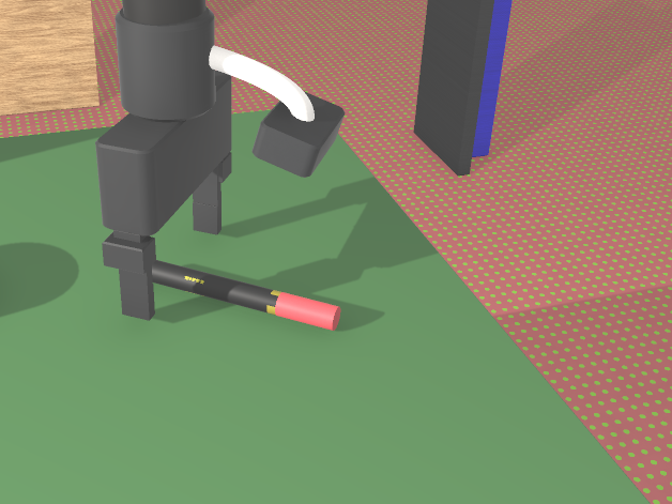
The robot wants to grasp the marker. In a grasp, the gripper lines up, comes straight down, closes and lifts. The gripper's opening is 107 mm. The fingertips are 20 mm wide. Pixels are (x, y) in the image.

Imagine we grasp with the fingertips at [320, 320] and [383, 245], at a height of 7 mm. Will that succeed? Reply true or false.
false
